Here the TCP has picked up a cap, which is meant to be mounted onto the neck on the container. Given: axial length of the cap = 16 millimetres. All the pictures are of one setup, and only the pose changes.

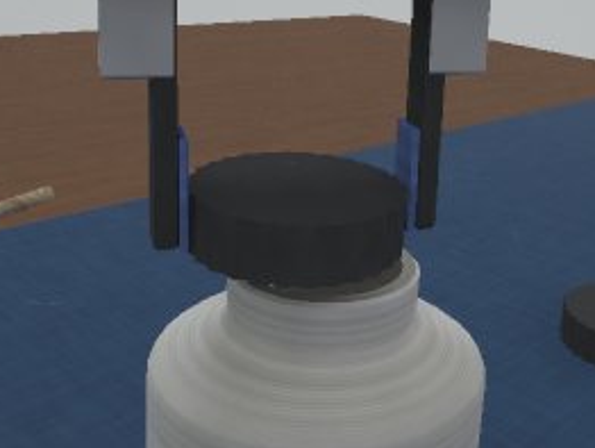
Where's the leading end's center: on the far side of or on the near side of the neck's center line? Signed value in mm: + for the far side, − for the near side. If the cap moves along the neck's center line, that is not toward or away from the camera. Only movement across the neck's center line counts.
-2.7

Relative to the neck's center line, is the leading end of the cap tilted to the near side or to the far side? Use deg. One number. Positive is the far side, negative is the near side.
1

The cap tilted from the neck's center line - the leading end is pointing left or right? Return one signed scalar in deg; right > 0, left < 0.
-1

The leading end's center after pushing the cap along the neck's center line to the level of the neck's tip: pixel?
(294, 264)

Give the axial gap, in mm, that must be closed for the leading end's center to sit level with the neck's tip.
6.9 mm

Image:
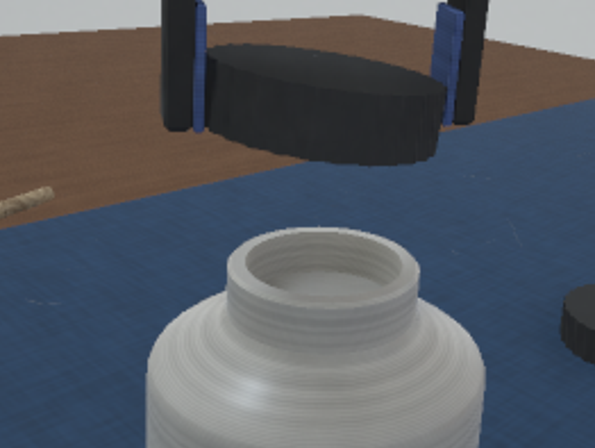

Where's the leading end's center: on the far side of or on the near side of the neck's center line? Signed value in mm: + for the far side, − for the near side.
-16.8

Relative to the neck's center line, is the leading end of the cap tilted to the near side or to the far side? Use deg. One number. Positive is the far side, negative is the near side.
-2

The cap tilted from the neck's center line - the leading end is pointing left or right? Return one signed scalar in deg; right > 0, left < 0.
-6

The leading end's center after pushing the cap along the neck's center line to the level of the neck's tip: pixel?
(310, 287)

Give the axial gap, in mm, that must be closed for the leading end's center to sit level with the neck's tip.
41.3 mm

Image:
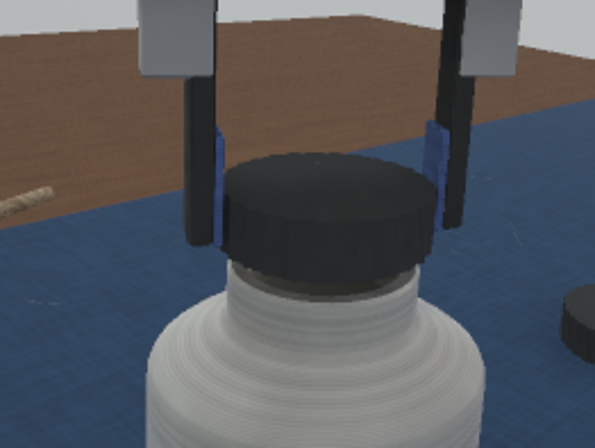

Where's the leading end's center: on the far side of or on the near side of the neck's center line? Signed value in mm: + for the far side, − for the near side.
0.0

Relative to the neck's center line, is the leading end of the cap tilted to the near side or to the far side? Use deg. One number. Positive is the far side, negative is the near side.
0

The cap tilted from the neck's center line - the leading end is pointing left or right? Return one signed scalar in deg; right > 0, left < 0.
0

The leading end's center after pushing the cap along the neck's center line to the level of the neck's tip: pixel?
(324, 260)

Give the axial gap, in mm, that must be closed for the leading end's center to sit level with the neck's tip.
6.7 mm

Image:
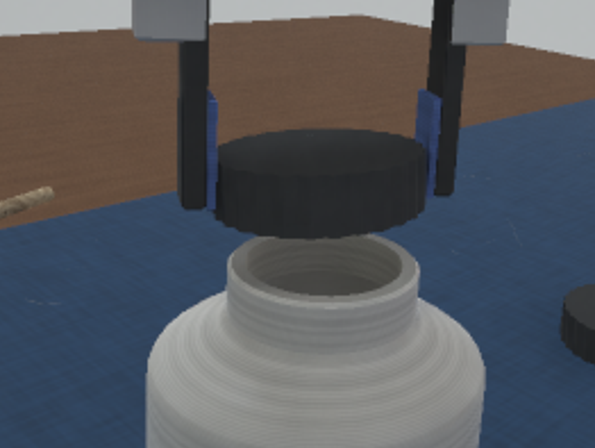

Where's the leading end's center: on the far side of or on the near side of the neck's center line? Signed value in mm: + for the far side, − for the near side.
4.8

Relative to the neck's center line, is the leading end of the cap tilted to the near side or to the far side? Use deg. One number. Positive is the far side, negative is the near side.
-3

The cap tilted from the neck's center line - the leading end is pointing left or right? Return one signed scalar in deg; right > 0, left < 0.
4

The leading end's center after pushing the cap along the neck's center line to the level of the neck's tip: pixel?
(317, 253)

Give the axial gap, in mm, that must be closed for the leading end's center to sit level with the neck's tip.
14.4 mm

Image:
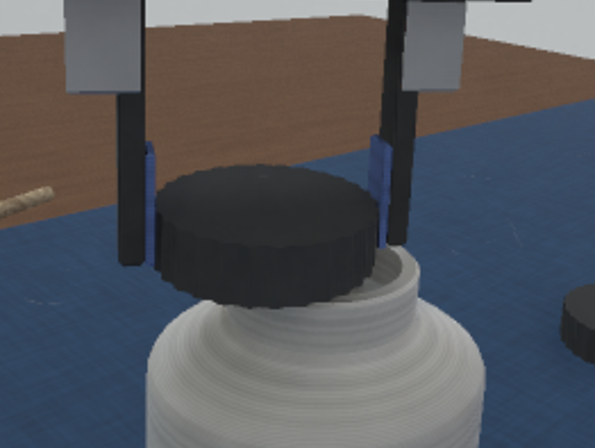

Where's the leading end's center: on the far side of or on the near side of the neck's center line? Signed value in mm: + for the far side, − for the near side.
-4.6

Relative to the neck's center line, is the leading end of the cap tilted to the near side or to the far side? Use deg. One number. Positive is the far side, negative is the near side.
2

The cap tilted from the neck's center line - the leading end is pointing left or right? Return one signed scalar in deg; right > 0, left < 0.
-1

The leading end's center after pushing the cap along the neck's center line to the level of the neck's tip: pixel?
(265, 266)

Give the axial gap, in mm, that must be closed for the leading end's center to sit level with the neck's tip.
3.0 mm

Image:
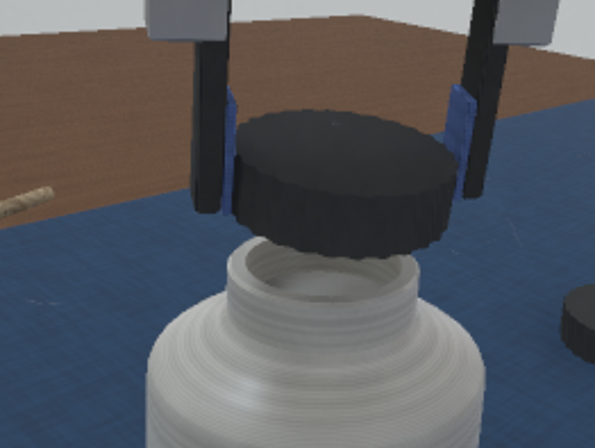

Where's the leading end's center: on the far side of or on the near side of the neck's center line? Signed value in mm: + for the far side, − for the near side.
-8.3

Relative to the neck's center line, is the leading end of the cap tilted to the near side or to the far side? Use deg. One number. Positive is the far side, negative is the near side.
5

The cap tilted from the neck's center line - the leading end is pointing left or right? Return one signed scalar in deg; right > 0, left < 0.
-4

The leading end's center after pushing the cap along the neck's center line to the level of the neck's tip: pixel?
(334, 274)

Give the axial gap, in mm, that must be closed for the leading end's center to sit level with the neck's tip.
19.6 mm

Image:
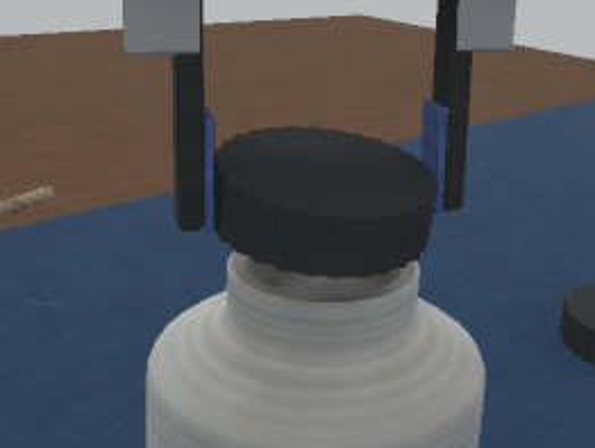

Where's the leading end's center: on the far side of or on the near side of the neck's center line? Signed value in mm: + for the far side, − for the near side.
-5.2

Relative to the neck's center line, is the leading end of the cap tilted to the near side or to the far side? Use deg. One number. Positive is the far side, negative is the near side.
5

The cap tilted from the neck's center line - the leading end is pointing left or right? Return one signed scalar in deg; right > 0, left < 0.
-5

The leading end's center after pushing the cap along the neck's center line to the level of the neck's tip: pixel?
(317, 268)

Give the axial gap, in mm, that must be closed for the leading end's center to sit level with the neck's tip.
13.4 mm

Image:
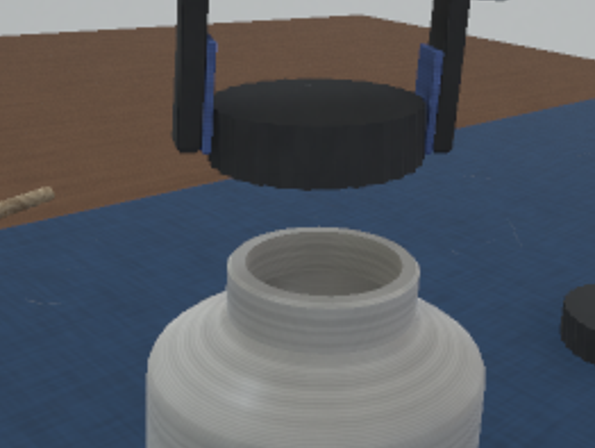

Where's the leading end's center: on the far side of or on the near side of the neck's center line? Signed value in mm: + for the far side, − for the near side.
5.3

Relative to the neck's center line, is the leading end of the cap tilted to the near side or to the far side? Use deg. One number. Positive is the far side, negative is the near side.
0

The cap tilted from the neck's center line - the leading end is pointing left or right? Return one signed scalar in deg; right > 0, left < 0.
2

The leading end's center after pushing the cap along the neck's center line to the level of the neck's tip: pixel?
(312, 252)

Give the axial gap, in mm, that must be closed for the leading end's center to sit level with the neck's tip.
28.2 mm
